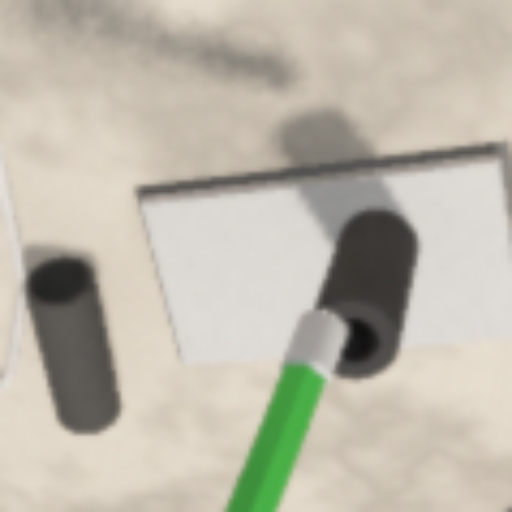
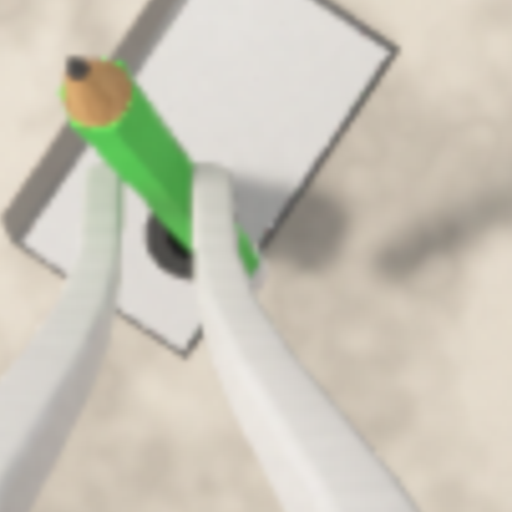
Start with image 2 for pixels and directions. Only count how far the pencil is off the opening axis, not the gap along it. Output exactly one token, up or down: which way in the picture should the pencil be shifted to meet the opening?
up

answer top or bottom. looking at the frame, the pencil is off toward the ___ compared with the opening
bottom

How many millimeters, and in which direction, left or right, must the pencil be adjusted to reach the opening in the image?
9.1 mm, left

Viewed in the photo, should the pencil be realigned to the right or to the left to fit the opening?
Left

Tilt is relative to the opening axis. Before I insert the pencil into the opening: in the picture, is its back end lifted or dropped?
Lifted

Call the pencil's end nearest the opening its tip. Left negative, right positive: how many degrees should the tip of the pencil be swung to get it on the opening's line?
-9°

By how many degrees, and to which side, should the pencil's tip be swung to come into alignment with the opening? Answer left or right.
9 degrees, left

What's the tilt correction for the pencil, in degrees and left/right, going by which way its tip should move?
9° left
